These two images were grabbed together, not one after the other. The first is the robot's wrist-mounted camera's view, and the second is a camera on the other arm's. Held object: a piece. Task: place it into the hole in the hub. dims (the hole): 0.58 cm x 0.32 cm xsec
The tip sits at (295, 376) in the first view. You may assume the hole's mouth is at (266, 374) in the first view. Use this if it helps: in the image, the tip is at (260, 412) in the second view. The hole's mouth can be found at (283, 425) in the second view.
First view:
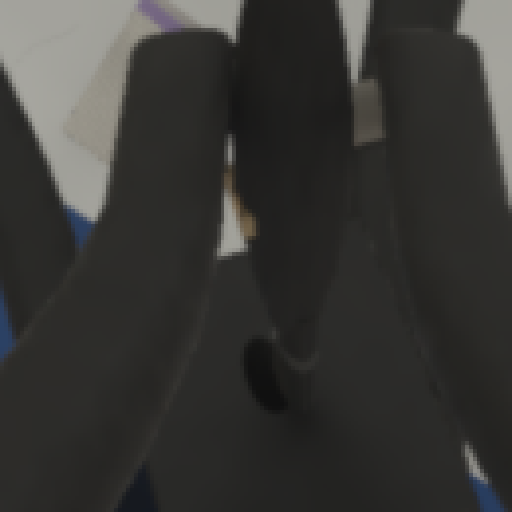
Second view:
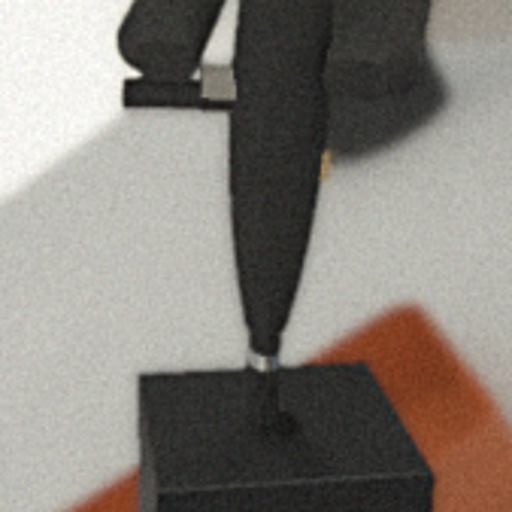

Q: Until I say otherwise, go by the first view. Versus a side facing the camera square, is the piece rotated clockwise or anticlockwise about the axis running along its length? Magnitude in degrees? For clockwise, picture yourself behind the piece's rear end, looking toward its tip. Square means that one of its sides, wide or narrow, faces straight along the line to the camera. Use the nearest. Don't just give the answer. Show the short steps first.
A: Across its tip, its midline runs from (276, 382) to (314, 371)
Square to the camera, that would run from (275, 376) to (315, 376)
So it's rolled about 16° anticlockwise
Answer: 16 degrees anticlockwise
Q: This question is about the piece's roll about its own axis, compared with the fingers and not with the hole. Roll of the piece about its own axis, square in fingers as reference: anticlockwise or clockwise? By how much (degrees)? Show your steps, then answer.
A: Across its tip, its midline runs from (276, 382) to (314, 371)
Square in the fingers, that would run from (275, 376) to (315, 376)
So it's rolled about 17° anticlockwise
Answer: 17 degrees anticlockwise
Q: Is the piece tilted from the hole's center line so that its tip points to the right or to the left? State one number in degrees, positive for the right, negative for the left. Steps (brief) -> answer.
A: Tip at (295, 376)
30 mm back along its center line: (292, 103)
If it were straight, that would be at (318, 117)
The difference has a component of 27.0 px to the left
At about 15.7 px/mm, that's 27.0 / 15.7 = 1.7 mm
Its rear end leans asin(1.7 / 30) = 3° that way, so its tip points to the right
Answer: +3
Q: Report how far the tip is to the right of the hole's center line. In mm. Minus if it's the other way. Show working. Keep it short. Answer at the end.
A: Tip at (295, 376), hole at (266, 374)
Gap along the axis ≈ 0.7 mm
Pushed straight in, it lands at (295, 382)
Its miss has a component of 29.0 px to the right
Scale that way ≈ 13.73 px/mm
Offset = 29.0 / 13.73 = 2.1 mm
Answer: +2.1
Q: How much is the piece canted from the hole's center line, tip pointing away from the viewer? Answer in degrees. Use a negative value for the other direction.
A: -2
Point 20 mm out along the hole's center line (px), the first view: (278, 209)
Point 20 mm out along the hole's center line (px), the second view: (286, 188)
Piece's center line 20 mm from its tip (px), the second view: (274, 180)
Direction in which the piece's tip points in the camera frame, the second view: [-0.06, 0.95, 0.30]
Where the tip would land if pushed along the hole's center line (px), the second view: (260, 420)
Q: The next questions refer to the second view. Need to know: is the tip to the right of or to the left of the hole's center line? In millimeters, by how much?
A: 2.0 mm left
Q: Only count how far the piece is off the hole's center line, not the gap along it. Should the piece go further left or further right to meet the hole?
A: right
